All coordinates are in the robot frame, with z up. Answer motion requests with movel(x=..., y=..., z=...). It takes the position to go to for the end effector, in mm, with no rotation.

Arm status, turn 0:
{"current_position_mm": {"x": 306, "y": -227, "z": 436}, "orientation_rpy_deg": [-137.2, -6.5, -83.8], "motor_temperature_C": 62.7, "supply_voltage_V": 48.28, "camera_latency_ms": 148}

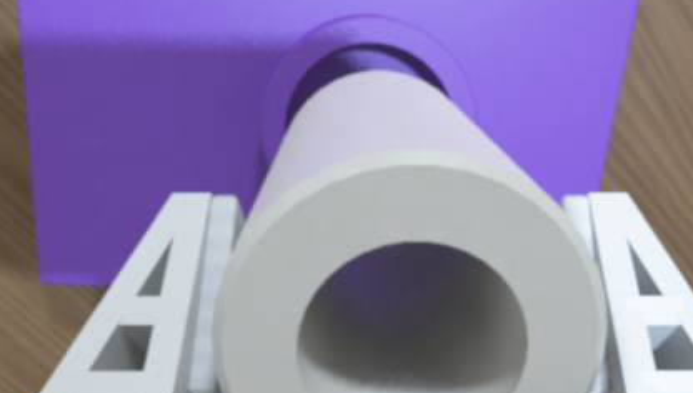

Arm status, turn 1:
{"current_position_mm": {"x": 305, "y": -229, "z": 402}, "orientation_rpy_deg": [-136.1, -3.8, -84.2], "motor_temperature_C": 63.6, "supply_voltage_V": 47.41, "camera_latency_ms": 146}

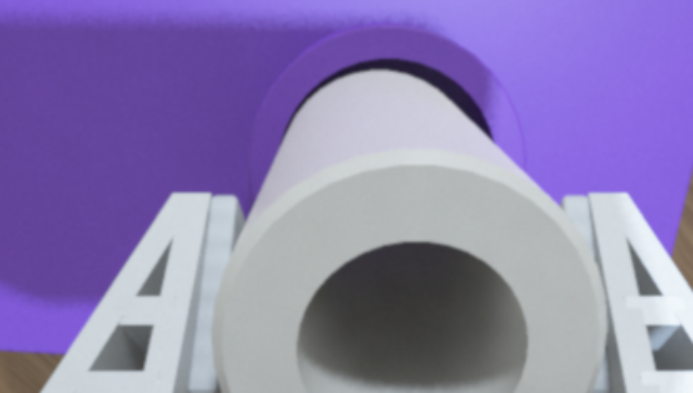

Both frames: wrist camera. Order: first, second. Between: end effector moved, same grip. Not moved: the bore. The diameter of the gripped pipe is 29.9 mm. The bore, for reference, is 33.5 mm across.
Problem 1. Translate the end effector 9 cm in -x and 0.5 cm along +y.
movel(x=215, y=-224, z=402)

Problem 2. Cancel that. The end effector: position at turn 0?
{"x": 306, "y": -227, "z": 436}
